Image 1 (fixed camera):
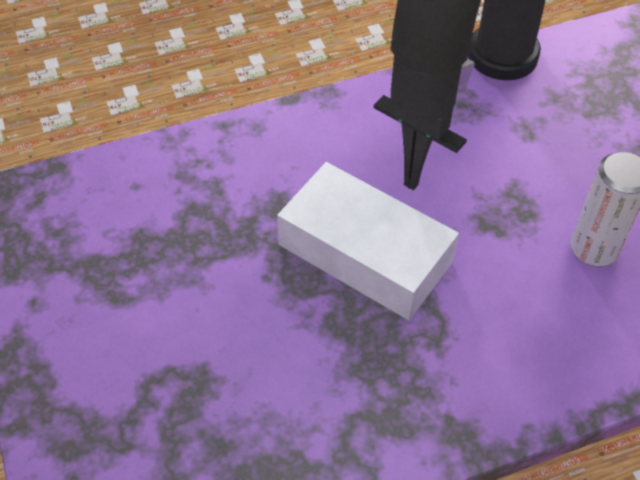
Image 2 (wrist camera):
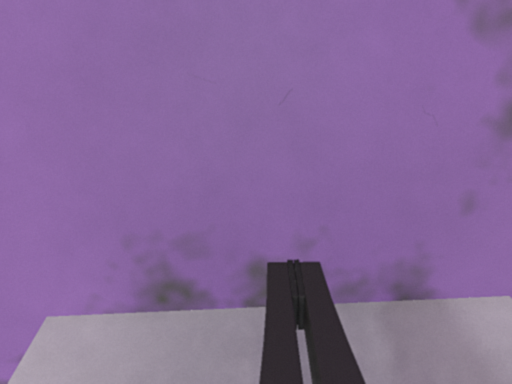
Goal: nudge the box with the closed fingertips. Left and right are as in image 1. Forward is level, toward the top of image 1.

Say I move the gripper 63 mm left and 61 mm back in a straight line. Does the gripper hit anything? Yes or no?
Yes
